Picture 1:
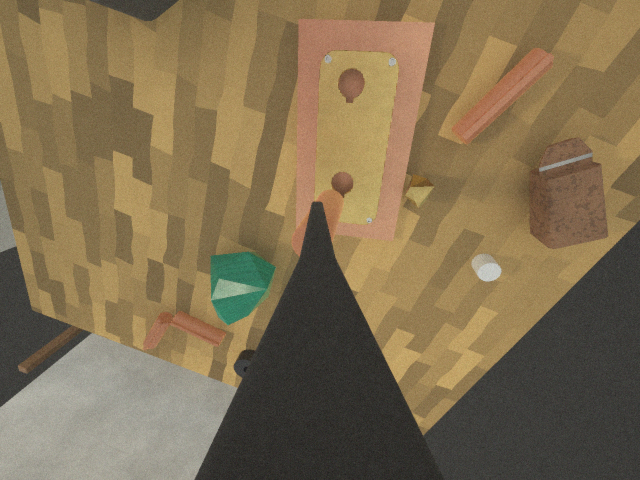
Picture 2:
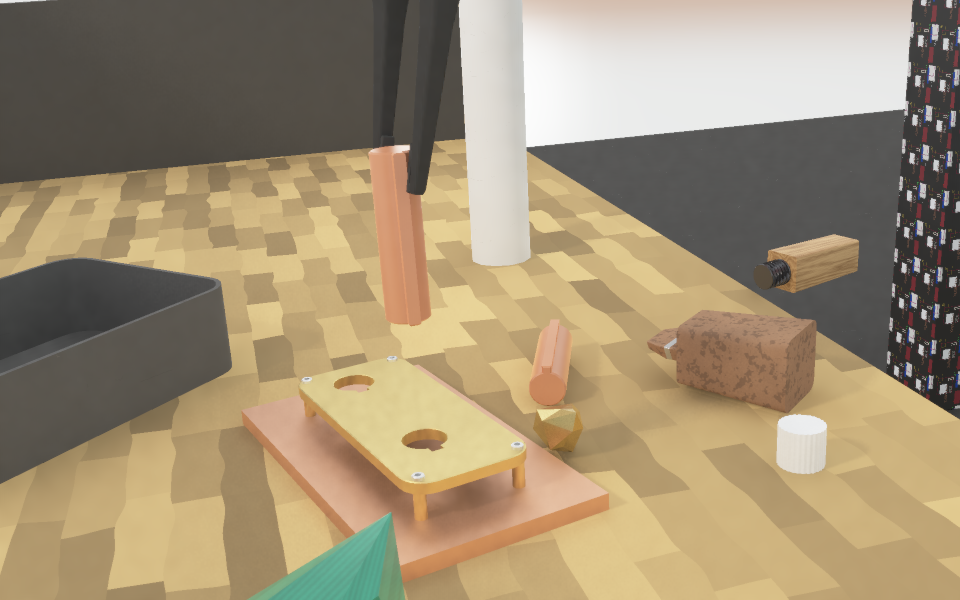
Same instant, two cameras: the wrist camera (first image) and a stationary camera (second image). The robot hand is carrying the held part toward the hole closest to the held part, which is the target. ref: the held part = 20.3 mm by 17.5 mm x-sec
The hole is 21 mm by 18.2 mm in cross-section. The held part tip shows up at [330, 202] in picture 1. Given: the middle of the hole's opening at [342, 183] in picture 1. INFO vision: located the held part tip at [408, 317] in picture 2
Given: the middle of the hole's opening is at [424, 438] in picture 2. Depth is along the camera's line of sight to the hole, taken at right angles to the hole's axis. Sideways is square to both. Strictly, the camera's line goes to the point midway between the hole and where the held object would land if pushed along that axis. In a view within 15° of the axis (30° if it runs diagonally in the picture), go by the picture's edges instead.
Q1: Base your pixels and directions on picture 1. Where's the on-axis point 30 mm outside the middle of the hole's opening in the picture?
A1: [338, 194]
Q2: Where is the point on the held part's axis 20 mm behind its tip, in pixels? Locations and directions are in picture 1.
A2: [325, 212]
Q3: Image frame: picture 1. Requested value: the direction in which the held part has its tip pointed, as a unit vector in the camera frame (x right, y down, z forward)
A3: [0.16, -0.40, 0.90]
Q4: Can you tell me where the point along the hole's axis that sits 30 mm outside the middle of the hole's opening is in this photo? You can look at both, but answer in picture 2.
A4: [419, 368]
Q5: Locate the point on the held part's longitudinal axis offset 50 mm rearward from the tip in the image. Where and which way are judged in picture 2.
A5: [396, 188]
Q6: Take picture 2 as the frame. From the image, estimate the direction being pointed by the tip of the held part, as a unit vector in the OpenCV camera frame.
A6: [0.07, 0.96, 0.29]
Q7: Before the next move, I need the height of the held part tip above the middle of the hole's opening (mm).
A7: 51.1 mm
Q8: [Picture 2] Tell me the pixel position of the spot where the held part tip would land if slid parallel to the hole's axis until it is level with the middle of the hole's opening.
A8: [418, 439]
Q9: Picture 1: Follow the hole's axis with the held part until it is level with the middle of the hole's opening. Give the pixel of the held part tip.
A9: [339, 182]
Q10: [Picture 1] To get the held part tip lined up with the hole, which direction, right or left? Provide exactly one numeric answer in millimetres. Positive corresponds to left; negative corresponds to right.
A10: -2.5
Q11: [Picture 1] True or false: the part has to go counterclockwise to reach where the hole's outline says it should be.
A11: True.
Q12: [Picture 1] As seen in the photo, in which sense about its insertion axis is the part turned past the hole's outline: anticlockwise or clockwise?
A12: clockwise
